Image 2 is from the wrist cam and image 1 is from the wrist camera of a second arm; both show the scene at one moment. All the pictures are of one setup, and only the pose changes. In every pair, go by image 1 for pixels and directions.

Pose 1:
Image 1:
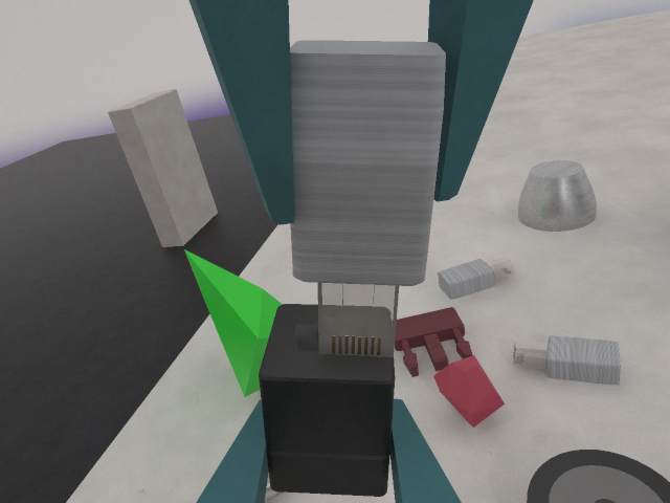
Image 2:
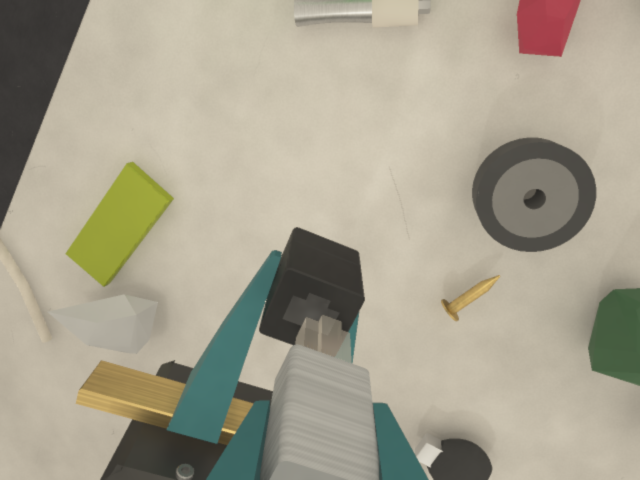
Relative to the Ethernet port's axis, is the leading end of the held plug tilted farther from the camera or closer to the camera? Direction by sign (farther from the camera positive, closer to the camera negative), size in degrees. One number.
+1
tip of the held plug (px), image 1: (356, 342)
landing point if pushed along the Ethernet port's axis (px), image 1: (356, 350)

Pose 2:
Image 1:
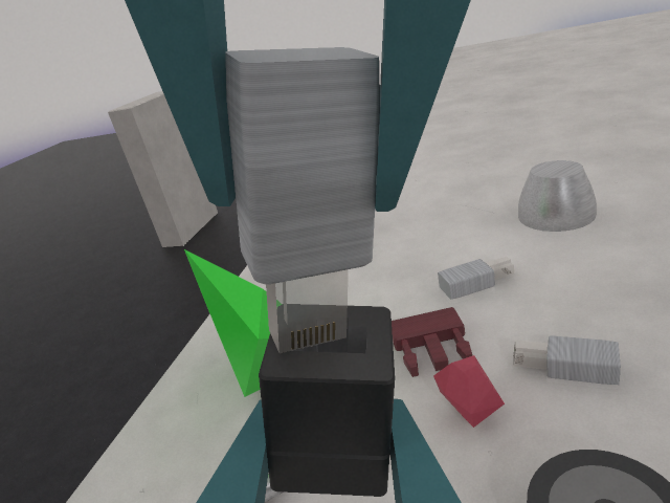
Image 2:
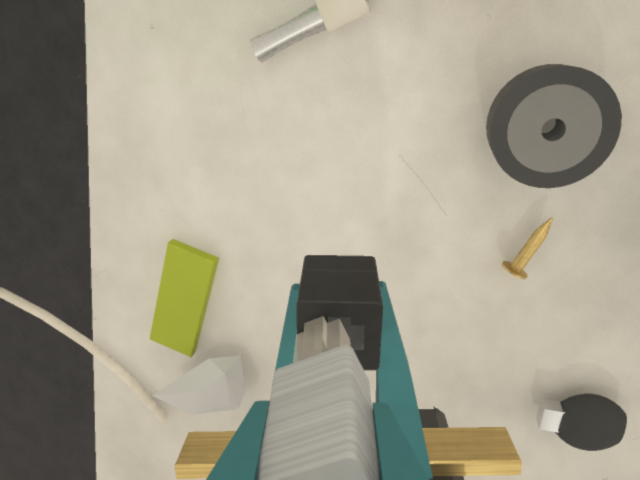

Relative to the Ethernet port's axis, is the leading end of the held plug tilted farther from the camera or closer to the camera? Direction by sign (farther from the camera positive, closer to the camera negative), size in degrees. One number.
0
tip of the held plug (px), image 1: (307, 334)
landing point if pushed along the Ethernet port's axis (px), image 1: (307, 336)

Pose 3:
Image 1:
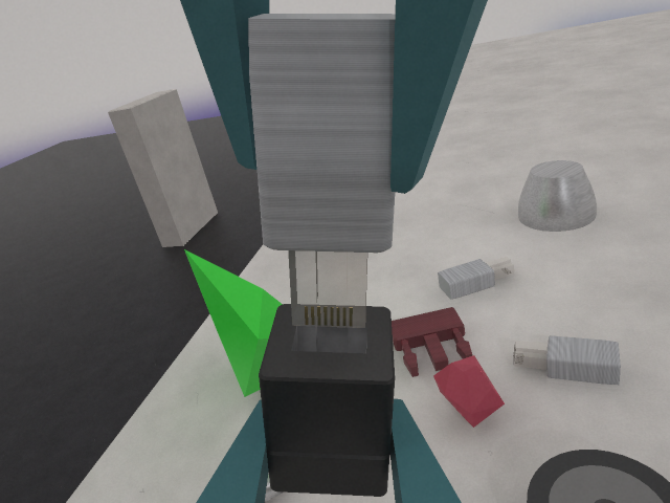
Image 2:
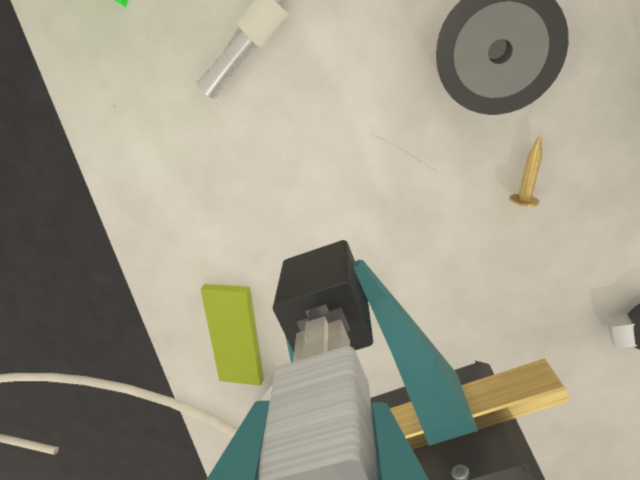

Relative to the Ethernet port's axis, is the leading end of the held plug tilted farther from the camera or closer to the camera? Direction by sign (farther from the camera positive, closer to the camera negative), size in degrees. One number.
0
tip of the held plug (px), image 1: (330, 315)
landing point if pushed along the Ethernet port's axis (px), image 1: (330, 338)

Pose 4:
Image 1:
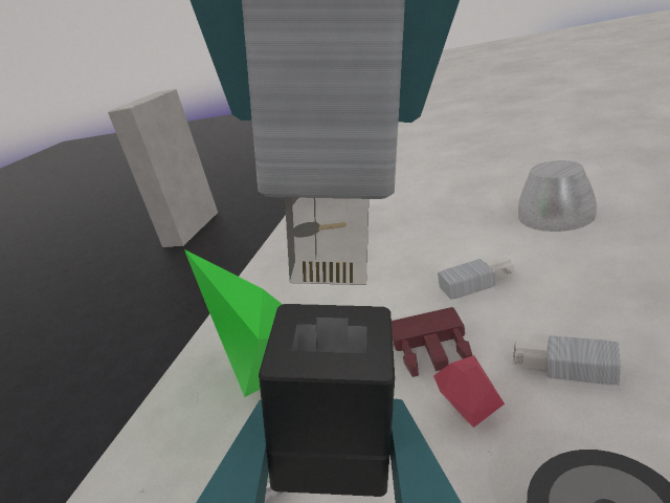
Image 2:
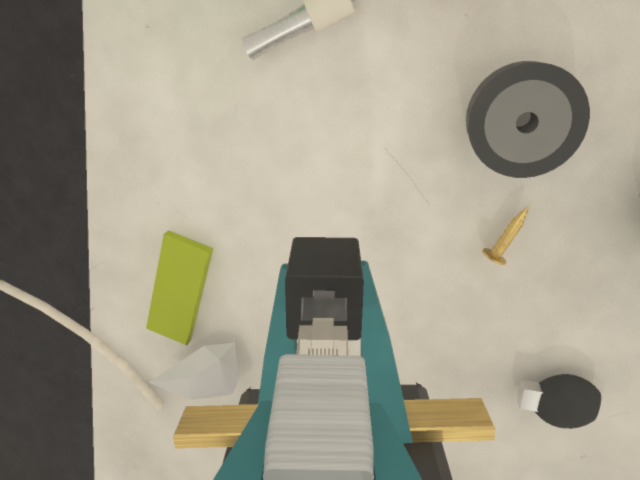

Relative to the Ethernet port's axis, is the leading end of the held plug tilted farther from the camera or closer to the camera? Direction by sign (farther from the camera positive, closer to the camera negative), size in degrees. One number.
0
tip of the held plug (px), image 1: (329, 273)
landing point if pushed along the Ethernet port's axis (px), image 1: (330, 338)
